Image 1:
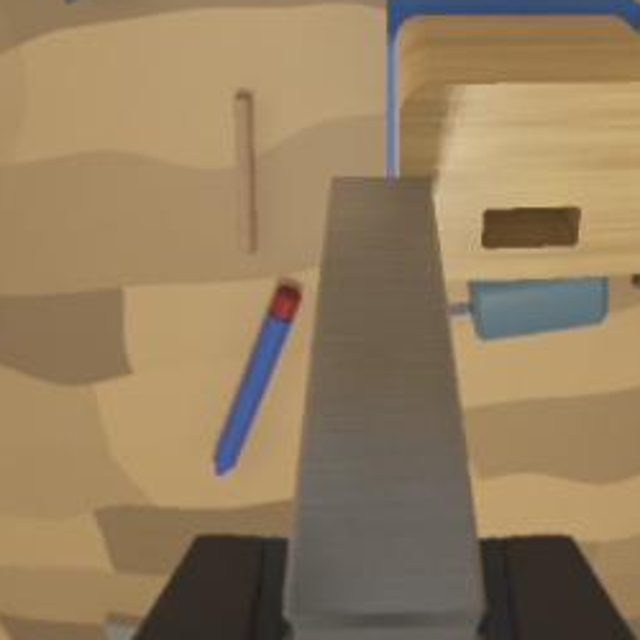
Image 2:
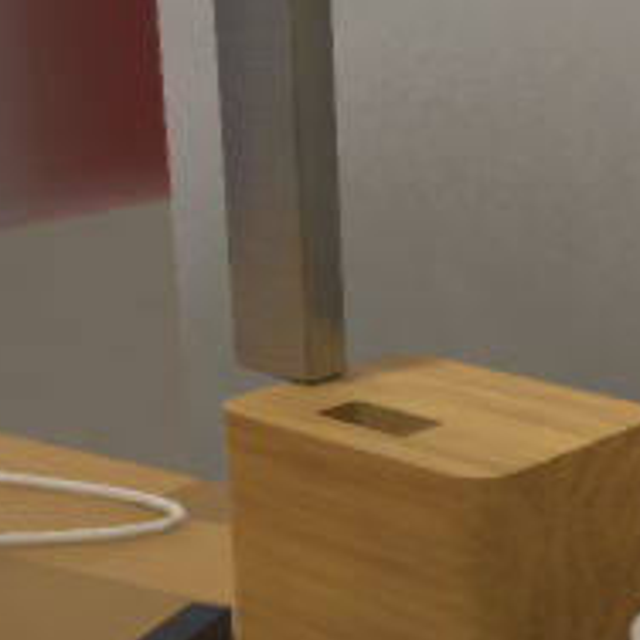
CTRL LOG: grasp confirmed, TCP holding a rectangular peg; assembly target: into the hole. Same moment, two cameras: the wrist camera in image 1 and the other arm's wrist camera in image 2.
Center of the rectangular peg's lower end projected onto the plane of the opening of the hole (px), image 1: (380, 194)
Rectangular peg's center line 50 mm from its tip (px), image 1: (382, 374)
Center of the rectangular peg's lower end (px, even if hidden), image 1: (380, 195)
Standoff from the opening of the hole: 0.2 mm
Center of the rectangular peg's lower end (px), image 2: (290, 372)
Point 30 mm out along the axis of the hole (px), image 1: (562, 322)
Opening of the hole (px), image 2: (378, 417)
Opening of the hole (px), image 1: (531, 228)
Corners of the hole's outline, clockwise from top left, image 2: (311, 413), (357, 399), (446, 422), (401, 437)
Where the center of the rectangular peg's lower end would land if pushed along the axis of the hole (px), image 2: (290, 374)
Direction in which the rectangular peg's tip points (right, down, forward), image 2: [-0.01, 0.97, 0.25]

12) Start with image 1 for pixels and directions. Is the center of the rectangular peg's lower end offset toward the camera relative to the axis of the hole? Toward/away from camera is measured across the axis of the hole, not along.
Yes

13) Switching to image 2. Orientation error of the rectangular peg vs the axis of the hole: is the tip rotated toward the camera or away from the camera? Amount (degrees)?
0 deg

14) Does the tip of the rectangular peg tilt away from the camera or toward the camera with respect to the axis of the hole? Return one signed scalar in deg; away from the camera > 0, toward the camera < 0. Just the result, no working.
0
